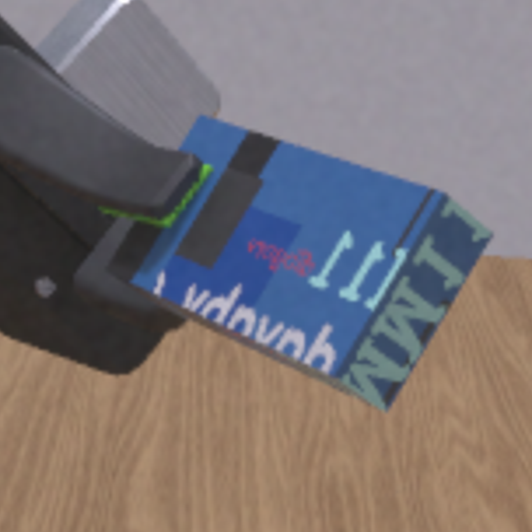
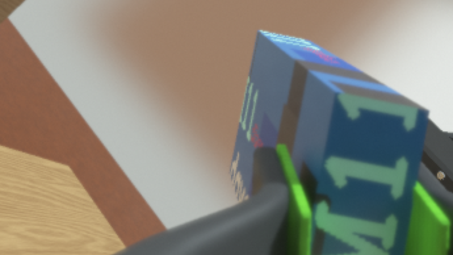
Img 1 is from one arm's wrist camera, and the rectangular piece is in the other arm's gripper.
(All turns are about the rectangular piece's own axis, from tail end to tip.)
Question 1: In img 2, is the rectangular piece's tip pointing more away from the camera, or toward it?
Away
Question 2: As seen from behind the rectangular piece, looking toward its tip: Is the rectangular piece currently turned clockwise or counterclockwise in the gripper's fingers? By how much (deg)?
9° clockwise
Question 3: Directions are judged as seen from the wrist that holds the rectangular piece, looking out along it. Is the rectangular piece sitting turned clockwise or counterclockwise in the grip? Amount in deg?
9° clockwise
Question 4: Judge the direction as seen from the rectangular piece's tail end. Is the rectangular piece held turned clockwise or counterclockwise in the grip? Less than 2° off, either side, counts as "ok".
Clockwise
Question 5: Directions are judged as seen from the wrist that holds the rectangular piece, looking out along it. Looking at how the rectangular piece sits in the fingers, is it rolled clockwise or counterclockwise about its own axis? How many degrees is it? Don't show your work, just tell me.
9° clockwise
